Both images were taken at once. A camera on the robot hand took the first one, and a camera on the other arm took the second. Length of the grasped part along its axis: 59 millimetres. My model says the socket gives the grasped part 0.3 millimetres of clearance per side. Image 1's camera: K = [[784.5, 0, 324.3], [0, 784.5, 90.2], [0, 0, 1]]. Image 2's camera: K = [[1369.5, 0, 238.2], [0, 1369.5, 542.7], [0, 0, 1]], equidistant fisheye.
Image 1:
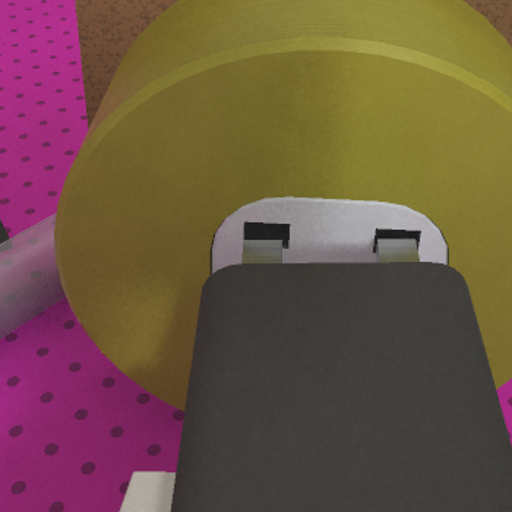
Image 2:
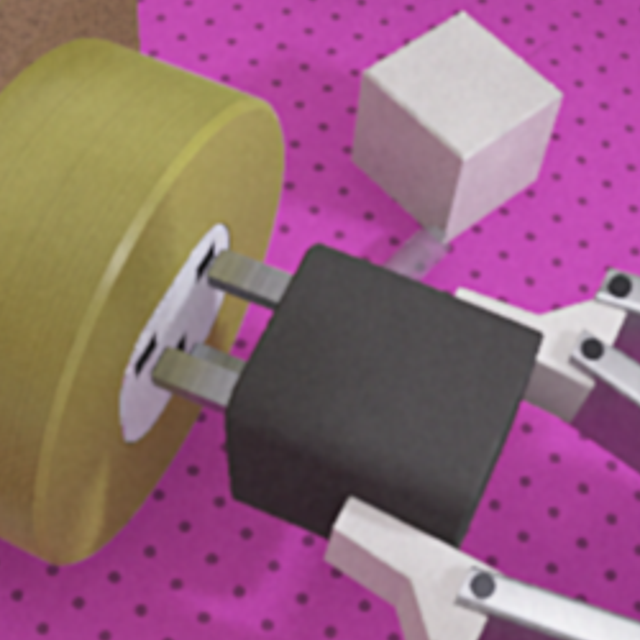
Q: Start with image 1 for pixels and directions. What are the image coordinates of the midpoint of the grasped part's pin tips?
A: [328, 289]

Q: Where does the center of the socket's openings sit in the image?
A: [328, 280]

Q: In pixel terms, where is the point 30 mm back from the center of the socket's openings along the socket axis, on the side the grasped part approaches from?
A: [328, 431]

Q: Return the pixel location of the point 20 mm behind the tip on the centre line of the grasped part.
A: [333, 384]

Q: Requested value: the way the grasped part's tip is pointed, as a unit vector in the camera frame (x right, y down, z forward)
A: [-0.04, -0.49, 0.87]

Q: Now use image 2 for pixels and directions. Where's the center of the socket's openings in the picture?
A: [177, 335]

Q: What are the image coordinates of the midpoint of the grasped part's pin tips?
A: [189, 340]

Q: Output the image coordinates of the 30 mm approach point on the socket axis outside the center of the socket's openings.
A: [325, 402]

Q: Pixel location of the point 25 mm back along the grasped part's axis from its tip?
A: [314, 391]

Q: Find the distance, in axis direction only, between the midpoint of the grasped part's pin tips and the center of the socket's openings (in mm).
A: 2.4 mm

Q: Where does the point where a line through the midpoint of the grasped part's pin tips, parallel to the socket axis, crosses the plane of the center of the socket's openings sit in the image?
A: [177, 335]

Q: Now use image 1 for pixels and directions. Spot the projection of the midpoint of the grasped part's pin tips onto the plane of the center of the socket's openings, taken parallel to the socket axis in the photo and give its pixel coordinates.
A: [328, 279]

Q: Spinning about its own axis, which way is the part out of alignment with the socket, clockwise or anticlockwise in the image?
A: It's out anticlockwise.

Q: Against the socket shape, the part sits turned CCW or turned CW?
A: CCW

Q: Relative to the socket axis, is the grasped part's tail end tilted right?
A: yes

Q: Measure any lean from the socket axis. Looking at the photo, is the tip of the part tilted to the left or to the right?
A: To the left.

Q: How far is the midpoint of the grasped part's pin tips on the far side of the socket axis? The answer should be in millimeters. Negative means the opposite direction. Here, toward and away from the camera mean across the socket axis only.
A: -0.1

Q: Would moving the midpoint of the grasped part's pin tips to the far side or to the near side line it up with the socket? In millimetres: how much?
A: far side, 0.1 mm

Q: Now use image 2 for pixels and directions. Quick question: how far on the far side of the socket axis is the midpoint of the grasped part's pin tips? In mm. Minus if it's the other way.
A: -0.1
